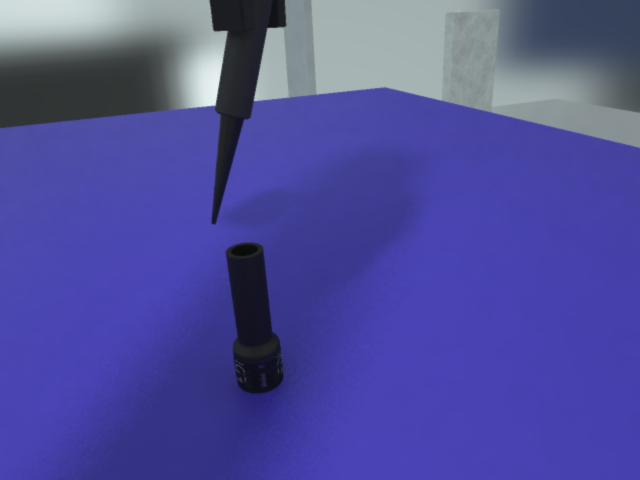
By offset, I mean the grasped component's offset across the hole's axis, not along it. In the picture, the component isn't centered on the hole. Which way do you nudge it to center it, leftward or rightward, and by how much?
Rightward, 12.9 mm
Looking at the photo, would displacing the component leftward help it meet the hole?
No
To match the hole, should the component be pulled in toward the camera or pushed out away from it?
Pushed out
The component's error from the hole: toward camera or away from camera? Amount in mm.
Toward camera, 7.9 mm.
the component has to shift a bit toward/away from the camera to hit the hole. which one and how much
away, 7.9 mm
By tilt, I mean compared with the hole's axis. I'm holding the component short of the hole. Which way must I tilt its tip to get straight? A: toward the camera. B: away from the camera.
B
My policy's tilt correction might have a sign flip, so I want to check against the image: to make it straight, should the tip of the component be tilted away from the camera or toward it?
The tip should be tilted away from the camera.
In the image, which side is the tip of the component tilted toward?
Left
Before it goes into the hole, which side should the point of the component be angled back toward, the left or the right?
It should be angled back toward the right.
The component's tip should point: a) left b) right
b
